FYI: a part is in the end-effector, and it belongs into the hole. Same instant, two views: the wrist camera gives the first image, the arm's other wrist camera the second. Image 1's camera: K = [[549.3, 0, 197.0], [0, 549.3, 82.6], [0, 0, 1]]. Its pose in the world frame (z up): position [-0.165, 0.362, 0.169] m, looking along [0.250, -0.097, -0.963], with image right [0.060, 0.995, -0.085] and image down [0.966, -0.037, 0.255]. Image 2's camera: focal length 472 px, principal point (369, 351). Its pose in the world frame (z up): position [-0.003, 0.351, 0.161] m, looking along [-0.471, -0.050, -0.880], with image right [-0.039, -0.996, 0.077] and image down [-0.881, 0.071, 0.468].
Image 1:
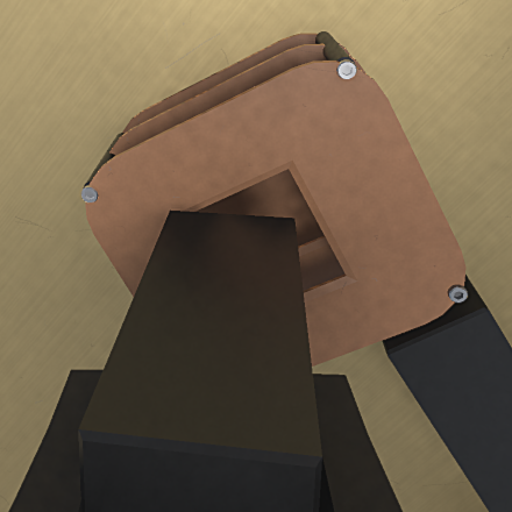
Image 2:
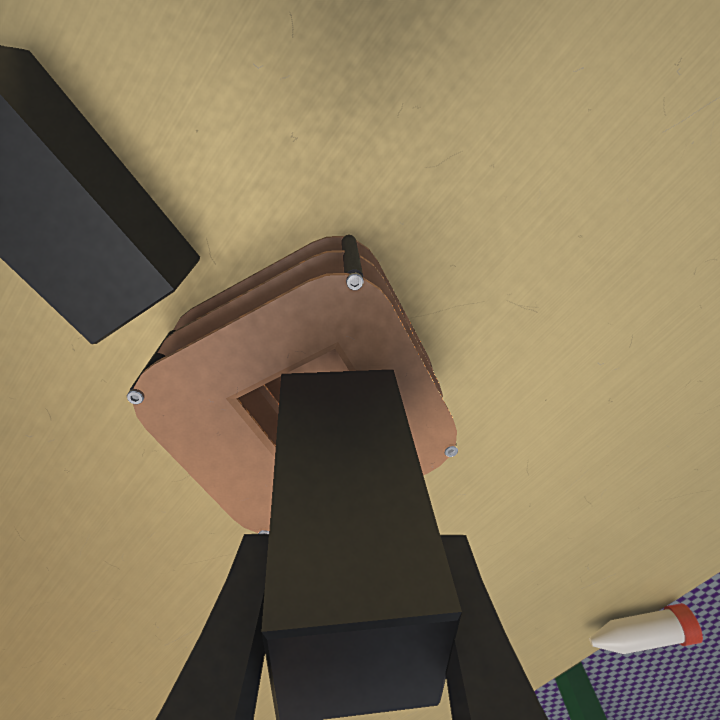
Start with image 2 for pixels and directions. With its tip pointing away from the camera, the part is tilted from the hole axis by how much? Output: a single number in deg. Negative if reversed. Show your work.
Tip at (338, 413)
50 mm back along its center line: (352, 569)
If it were straight, that would be at (342, 559)
The difference has a component of 11.1 px further from the camera
At about 3.34 px/mm, that's 11.1 / 3.34 = 3.3 mm
Its tail end leans asin(3.3 / 50) = 4° that way, so its tip points nearer to the camera
Answer: -4
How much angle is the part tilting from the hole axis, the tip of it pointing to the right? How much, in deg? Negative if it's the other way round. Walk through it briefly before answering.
Tip at (338, 413)
50 mm back along its center line: (352, 569)
If it were straight, that would be at (342, 559)
The difference has a component of 10.2 px to the right
At about 4.96 px/mm, that's 10.2 / 4.96 = 2.1 mm
Its tail end leans asin(2.1 / 50) = 2° that way, so its tip points to the left
Answer: -2
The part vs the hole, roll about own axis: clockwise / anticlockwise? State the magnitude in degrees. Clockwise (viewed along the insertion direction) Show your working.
Across its tip, its midline runs from (287, 415) to (387, 410)
Matched to the hole, that would run from (295, 433) to (382, 392)
So it's rolled about 29° clockwise
Answer: clockwise, 29°
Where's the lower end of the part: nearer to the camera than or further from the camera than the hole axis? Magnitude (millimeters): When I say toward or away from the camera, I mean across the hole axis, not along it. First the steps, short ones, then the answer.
Image 2: tip at (338, 413), hole at (314, 416)
Image 1: tip at (230, 269), hole at (259, 250)
Let g be the gap along the axis, d the offset away from image 2's camera, and s the offset to the right in image 2
s ≈ 7.1 mm
In image 2 it looks -1.2 mm out along the axis: 0.58 g + 0.81 d - 0.03 s = -1.2
In image 1 it looks 4.4 mm out along the axis: 0.53 g - 0.85 d - 0.08 s = 4.4
Solving: g = 3.5 mm, d = -3.7 mm
Answer: nearer, 3.7 mm
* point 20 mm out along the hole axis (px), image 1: (261, 300)
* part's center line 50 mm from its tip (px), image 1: (210, 427)
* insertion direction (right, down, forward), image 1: [0.08, -0.25, 0.96]
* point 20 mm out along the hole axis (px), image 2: (312, 461)
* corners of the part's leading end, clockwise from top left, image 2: (284, 374), (390, 370), (385, 447), (290, 452)
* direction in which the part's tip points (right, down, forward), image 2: [-0.11, -0.53, 0.84]
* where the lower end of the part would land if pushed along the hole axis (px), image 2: (338, 406)
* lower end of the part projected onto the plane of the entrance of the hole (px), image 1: (230, 261)
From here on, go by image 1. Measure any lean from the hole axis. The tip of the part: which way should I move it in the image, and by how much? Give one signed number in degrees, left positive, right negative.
2°
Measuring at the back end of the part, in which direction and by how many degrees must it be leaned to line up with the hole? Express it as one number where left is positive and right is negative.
-2°
